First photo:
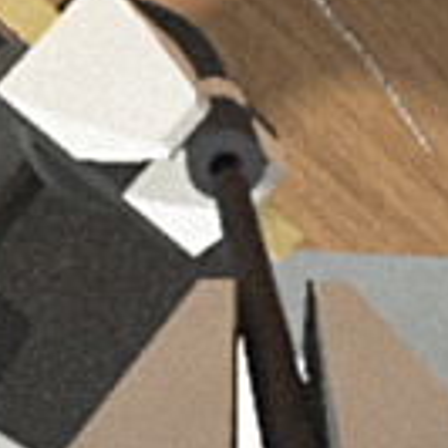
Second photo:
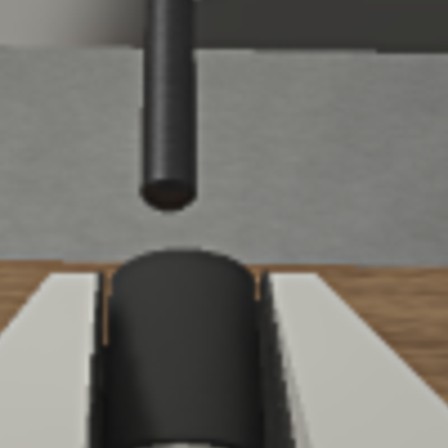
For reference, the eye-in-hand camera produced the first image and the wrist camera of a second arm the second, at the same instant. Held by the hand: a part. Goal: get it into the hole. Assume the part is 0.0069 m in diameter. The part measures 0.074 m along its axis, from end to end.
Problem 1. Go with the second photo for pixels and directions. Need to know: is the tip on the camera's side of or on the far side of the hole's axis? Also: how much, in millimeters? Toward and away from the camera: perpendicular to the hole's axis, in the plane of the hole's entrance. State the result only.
Far side, 1.0 mm

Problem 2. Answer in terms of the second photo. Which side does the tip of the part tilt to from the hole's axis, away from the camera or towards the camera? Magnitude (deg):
0°

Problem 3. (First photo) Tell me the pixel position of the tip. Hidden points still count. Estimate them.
(229, 183)

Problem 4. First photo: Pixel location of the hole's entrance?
(226, 166)

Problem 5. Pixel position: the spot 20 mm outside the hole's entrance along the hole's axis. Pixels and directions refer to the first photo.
(236, 213)

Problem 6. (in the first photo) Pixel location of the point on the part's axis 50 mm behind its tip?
(268, 348)

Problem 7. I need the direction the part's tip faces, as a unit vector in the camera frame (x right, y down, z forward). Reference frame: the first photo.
[-0.09, -0.41, 0.91]

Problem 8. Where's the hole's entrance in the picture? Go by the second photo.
(182, 283)

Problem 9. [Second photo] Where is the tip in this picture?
(168, 201)

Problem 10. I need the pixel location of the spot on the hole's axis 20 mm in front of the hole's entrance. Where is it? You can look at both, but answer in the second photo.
(182, 138)

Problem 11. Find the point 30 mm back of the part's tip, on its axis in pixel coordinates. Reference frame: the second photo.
(170, 15)

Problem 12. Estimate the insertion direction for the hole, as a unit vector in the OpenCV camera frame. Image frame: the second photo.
[-0.02, 0.80, -0.60]

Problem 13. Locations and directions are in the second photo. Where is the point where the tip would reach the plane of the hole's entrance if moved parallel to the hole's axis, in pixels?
(168, 287)

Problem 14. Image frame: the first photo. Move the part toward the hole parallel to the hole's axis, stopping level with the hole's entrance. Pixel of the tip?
(224, 158)
